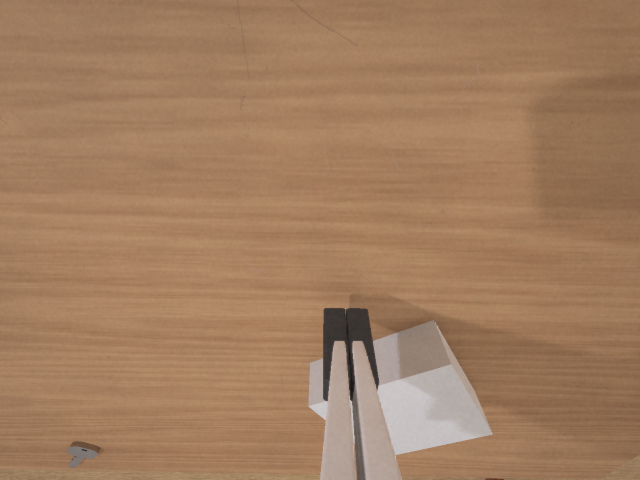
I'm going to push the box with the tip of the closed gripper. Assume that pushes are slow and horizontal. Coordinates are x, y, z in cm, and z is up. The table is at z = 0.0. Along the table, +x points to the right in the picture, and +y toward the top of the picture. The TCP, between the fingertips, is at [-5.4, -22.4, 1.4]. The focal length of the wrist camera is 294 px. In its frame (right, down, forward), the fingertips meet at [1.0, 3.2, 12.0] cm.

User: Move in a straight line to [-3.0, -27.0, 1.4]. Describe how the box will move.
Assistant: It slides along with almost no turn.

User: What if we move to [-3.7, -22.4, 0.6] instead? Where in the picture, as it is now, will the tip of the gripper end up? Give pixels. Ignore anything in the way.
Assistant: [382, 304]

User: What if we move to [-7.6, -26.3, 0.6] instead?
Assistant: [297, 356]
